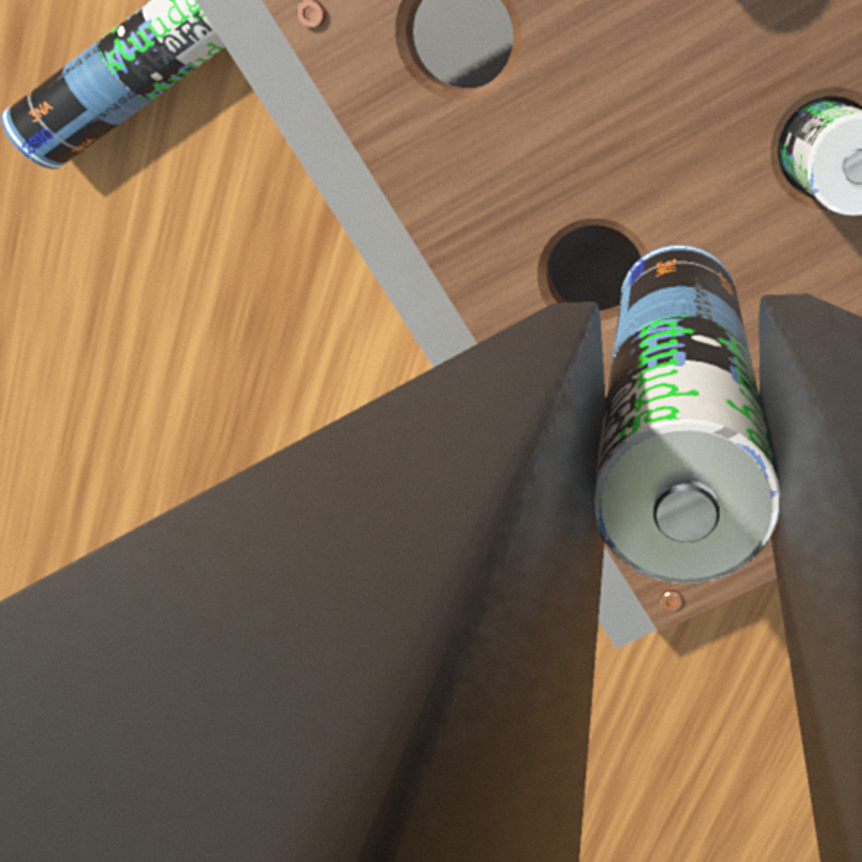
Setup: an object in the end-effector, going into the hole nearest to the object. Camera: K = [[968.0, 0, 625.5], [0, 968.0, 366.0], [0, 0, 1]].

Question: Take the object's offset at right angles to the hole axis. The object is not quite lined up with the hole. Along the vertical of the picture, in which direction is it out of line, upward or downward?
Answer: Upward
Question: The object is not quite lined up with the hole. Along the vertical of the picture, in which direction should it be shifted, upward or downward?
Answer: Downward
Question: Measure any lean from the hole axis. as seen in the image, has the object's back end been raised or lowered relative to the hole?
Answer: it's been lowered.
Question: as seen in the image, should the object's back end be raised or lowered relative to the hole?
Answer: it should be raised.
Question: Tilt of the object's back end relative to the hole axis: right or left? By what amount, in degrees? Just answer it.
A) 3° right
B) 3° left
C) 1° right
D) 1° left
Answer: B
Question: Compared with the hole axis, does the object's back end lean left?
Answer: Yes
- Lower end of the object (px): [678, 300]
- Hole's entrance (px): [595, 275]
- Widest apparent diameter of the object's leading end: 116 px
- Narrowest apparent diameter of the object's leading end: 109 px
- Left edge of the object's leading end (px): [621, 299]
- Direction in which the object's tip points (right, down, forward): [0.04, -0.38, 0.93]
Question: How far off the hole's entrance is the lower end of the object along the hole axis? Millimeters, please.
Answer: Can't tell exactly from nearly end-on: roughly 31 to 48 mm. A side view would help.
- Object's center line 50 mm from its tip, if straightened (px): [724, 479]
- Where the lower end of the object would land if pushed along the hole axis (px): [661, 233]
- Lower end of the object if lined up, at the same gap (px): [591, 354]
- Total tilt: 4°
